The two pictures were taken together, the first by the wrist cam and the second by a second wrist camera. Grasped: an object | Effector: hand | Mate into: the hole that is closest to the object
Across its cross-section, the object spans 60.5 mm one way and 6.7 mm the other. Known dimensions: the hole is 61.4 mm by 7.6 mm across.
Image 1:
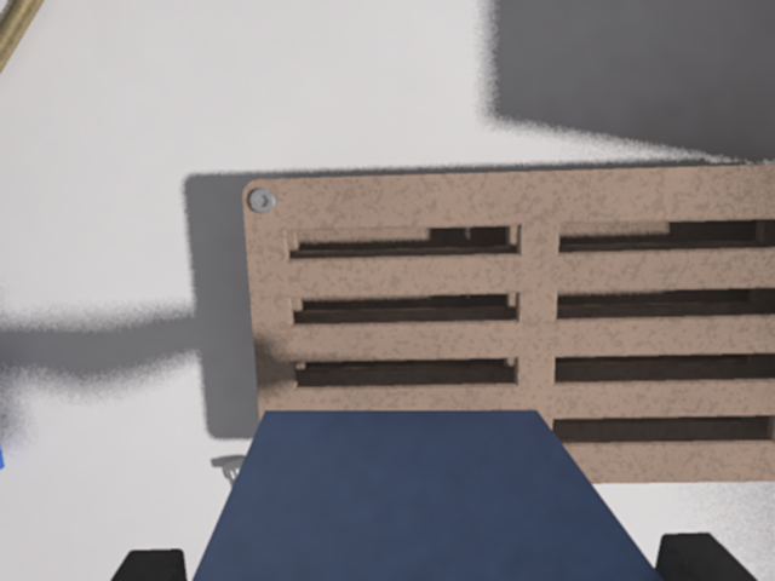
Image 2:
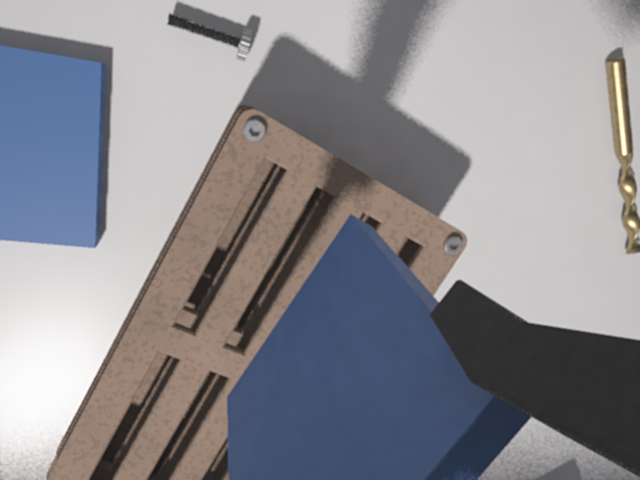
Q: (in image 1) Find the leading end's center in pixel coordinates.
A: (401, 423)

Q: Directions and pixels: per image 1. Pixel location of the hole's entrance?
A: (404, 373)

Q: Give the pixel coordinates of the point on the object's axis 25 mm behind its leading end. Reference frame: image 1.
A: (409, 480)

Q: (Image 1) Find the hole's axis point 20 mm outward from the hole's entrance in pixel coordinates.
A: (405, 400)

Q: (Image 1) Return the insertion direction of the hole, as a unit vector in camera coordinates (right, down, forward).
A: [0.03, -0.21, 0.98]

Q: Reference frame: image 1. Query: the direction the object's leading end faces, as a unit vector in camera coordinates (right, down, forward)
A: [-0.03, -0.20, 0.98]

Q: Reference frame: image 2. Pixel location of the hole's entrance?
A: (279, 274)

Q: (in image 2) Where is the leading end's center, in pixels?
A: (296, 314)

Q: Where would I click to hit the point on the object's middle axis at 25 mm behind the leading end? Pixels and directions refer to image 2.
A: (312, 371)

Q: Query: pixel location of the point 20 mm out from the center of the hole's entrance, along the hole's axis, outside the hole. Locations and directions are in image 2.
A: (288, 299)

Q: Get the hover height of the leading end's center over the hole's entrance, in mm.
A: 33

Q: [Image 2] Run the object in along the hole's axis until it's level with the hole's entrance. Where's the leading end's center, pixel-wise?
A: (279, 270)

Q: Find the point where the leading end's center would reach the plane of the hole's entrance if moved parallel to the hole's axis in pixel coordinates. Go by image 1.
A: (400, 375)

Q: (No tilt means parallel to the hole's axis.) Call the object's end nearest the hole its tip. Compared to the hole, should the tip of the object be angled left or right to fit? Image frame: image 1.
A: Right.

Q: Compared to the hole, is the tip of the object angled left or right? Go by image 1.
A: Left.

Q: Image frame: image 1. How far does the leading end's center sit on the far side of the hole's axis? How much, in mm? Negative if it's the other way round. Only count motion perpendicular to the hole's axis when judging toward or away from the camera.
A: 1

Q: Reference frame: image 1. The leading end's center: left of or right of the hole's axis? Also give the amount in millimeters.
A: 1 mm left

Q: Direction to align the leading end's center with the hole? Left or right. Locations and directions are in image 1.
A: right

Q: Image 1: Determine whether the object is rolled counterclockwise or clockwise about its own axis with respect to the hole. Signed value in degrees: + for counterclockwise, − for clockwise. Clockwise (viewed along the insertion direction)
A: -2

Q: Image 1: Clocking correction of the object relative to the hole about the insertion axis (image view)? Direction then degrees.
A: CCW 2 deg
